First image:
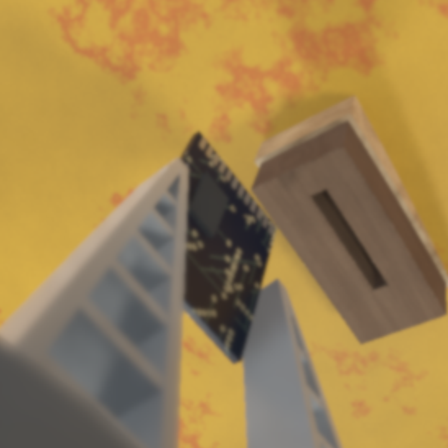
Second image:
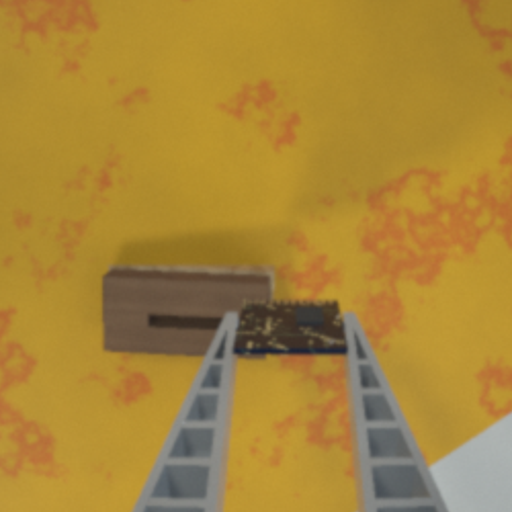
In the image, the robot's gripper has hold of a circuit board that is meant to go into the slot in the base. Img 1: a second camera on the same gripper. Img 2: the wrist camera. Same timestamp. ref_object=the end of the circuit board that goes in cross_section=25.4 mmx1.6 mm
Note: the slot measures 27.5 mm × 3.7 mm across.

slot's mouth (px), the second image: (194, 323)

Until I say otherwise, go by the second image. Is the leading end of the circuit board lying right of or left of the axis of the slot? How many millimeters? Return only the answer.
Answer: 27.6 mm right

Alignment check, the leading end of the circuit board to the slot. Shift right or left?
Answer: left
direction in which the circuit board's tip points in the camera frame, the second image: [0.00, -0.29, 0.96]
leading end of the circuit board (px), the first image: (236, 181)

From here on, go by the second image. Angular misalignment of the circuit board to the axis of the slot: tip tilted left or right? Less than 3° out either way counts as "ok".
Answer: ok

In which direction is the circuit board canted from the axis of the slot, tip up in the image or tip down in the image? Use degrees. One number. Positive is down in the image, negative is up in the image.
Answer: -3

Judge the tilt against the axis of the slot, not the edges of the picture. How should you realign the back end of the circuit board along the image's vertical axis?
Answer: Tilt it up

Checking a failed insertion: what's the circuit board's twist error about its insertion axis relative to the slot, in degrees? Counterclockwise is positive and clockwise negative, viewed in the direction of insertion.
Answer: 3°
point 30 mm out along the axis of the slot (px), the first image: (334, 339)
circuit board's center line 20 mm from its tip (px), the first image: (213, 239)
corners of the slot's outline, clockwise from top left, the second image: (148, 314), (242, 319), (242, 331), (148, 326)
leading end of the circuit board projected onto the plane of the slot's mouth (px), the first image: (245, 160)
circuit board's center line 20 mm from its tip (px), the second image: (290, 325)
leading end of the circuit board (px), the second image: (290, 302)
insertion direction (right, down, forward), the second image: [0.00, -0.25, 0.97]
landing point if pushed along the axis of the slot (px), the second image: (290, 295)
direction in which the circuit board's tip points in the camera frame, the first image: [0.22, -0.55, 0.80]
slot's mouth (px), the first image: (350, 242)

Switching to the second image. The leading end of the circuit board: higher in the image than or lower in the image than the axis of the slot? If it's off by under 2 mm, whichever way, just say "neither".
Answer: higher

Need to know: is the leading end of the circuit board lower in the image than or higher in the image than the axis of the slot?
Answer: higher
